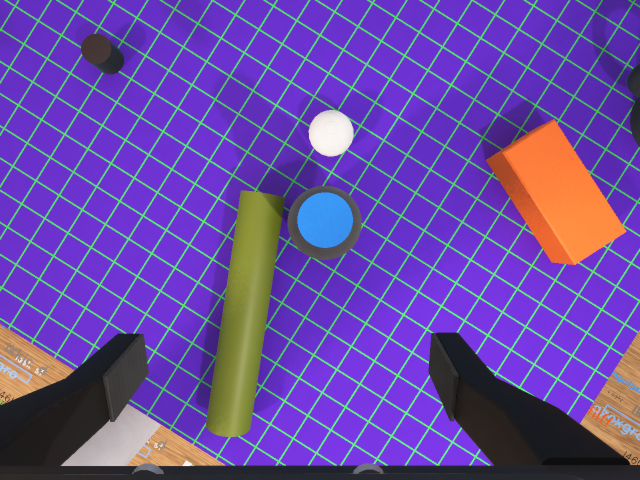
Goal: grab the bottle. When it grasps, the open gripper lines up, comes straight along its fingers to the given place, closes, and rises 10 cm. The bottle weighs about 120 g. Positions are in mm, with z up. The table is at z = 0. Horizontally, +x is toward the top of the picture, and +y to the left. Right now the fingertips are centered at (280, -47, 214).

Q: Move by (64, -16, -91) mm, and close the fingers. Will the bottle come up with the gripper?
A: No.

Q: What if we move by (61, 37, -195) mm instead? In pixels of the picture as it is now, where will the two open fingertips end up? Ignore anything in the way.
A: (209, 201) and (315, 200)

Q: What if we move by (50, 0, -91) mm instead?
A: (223, 204) and (382, 204)

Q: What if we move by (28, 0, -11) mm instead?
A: (161, 254) and (420, 253)
